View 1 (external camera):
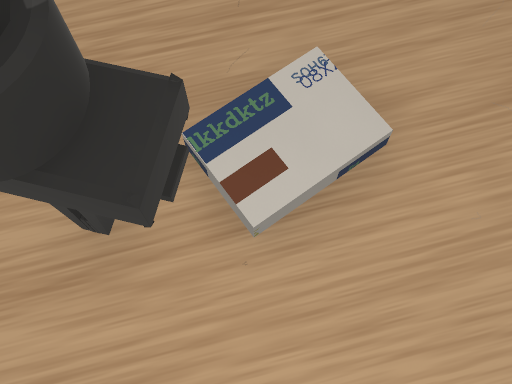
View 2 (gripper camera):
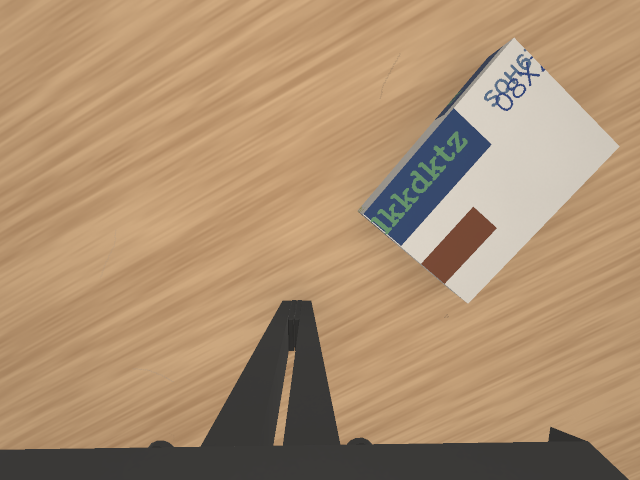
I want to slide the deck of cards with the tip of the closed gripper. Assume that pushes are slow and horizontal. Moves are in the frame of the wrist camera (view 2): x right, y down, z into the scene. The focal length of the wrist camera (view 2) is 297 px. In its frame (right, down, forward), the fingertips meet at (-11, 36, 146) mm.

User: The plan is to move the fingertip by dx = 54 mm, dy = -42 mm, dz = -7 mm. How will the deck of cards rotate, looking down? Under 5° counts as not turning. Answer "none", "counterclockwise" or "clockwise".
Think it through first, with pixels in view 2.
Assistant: The push goes from (297, 314) to (410, 227).
In view 2, it goes mostly right.
The center of mass is at (477, 181). Projected to the push's height, it's at (472, 181).
The push's line passes through the center of mass.
Pushing right, through the center of mass, slides it with almost no turn.
Answer: none

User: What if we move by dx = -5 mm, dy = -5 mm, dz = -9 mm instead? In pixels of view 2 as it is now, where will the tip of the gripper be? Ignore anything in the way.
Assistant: (285, 307)

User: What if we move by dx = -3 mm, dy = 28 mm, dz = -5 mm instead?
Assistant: (289, 375)

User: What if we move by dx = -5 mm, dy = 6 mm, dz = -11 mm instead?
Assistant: (283, 333)
